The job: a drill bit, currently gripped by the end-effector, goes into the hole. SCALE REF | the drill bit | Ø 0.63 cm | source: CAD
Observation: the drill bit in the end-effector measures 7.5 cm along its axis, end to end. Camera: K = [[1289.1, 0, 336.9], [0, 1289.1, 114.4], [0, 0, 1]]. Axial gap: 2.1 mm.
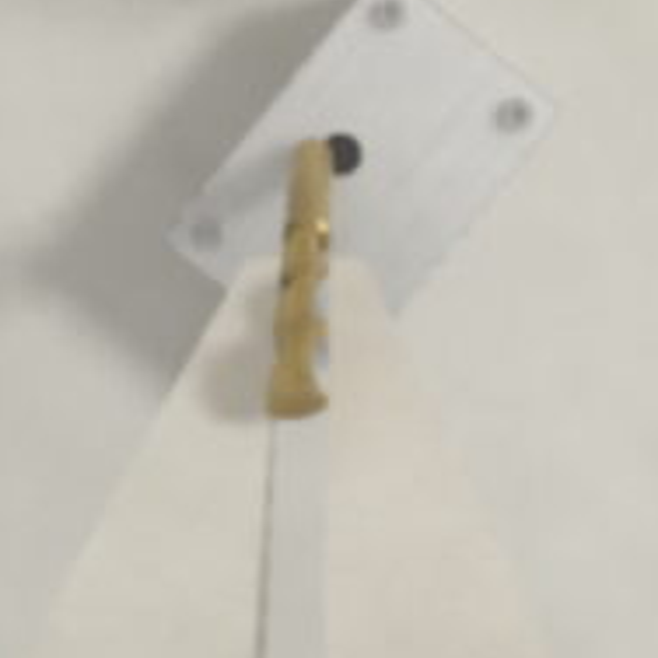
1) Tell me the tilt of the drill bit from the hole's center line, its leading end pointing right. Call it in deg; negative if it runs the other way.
1
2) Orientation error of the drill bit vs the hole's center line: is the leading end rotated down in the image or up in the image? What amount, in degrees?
17 deg up
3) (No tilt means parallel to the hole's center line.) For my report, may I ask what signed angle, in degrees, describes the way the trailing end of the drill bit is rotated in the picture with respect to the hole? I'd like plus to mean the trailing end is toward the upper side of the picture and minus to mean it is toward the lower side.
-17°
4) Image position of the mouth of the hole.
(340, 154)
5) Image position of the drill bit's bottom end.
(311, 155)
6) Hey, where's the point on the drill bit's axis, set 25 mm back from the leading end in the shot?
(308, 215)
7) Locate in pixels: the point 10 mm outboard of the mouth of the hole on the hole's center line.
(341, 156)
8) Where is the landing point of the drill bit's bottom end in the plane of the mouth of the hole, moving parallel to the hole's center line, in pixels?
(311, 155)
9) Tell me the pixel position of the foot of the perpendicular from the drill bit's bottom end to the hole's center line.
(340, 154)
